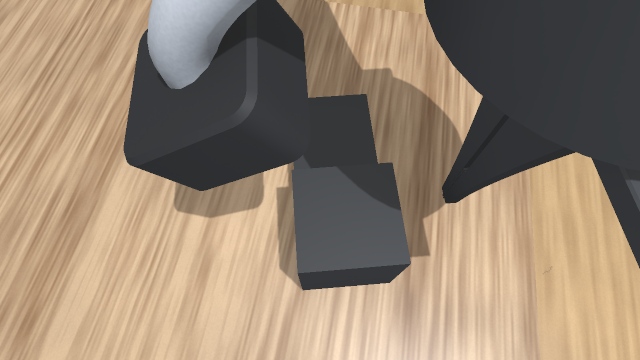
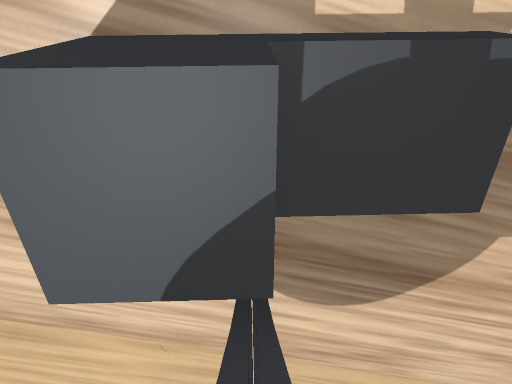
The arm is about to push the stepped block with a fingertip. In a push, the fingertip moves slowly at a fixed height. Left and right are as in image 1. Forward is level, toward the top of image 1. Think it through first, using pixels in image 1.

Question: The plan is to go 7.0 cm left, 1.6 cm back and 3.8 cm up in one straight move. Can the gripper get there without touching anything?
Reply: Path of the gripper's tip: (448, 196) to (300, 199)
Height above the table: 1.0 cm to 4.8 cm
After 3.5 cm, a finger hits the stepped block at (395, 183).
Answer: No
